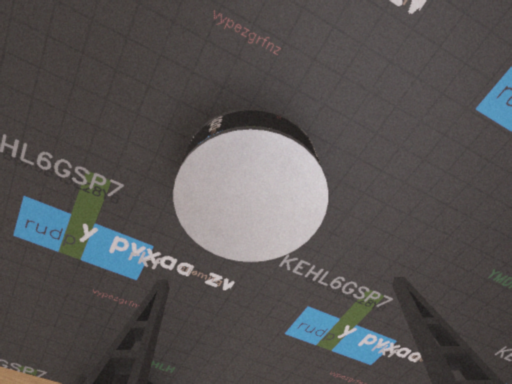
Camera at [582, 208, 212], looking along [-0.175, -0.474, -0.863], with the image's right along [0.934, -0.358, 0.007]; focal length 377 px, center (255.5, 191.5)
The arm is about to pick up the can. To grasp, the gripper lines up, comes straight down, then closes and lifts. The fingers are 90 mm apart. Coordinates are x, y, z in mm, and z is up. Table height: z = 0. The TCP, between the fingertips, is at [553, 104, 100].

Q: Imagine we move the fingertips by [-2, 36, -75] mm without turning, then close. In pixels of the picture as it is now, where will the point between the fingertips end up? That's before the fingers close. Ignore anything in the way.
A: [246, 135]

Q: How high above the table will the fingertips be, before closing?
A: 24 mm

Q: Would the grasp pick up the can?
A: No

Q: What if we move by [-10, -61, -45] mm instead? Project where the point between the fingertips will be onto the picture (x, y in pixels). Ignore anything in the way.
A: [293, 304]

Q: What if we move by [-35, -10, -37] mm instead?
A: [218, 262]
